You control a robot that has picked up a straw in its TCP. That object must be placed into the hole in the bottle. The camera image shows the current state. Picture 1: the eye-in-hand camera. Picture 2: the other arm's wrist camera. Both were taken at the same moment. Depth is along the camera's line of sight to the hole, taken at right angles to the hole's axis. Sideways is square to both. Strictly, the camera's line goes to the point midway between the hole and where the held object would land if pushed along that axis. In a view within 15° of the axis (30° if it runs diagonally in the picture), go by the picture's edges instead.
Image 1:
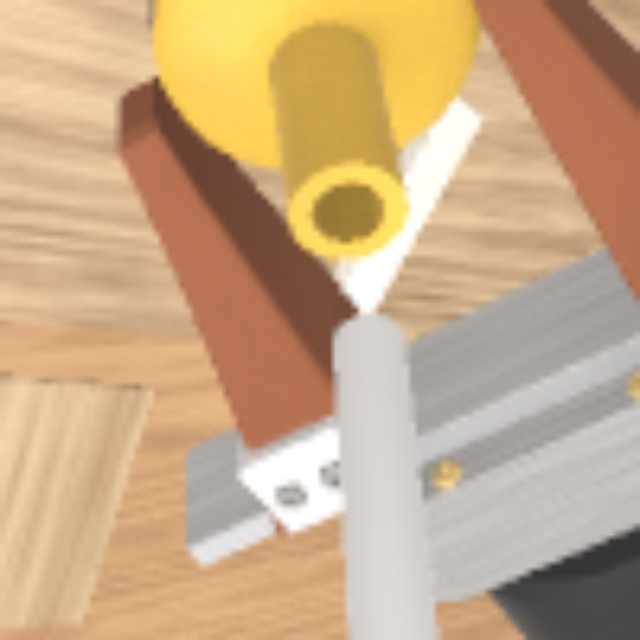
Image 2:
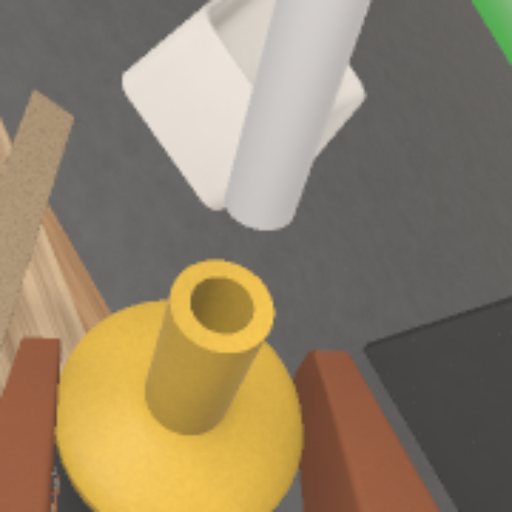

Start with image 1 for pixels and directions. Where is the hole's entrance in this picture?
[348, 213]
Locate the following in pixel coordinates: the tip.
[369, 343]
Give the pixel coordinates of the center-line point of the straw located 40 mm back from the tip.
[389, 589]
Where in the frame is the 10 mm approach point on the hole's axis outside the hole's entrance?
[357, 265]
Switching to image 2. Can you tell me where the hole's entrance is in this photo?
[222, 304]
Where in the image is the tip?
[259, 204]
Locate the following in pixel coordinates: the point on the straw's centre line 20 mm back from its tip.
[305, 55]
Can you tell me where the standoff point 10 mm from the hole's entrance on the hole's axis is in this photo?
[237, 266]
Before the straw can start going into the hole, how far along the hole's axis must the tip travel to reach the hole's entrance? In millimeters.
23 mm
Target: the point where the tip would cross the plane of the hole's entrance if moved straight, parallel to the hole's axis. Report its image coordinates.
[219, 305]
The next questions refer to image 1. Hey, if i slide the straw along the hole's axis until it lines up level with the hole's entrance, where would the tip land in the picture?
[346, 215]
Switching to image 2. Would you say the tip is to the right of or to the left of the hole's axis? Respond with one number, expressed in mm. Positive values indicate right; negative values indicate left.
0
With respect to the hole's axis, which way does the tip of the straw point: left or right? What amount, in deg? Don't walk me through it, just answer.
Right, 3 degrees
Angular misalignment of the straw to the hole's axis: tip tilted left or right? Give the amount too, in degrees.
Right, 3 degrees
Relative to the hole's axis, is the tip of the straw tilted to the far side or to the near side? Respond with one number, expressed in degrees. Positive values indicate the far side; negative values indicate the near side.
-8
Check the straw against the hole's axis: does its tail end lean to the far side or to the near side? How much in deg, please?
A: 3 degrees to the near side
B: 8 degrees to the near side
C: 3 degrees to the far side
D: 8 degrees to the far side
D
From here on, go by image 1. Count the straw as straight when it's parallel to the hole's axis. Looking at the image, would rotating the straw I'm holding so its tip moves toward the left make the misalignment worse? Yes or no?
No
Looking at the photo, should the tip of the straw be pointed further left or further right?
It should be pointed further left.
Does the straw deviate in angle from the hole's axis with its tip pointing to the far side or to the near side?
Far side
